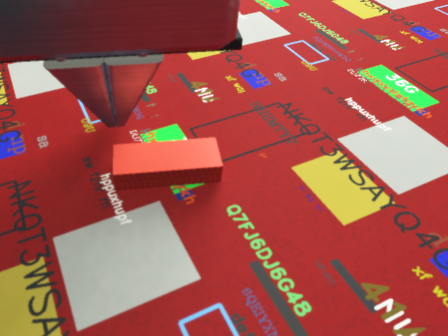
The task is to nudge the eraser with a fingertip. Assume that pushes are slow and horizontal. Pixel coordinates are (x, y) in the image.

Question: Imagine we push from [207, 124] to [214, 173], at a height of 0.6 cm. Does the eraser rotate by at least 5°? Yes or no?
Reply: Yes

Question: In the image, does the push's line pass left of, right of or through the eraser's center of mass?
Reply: Right of it

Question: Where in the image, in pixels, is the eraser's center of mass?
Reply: [166, 163]

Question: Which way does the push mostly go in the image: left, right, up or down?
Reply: down
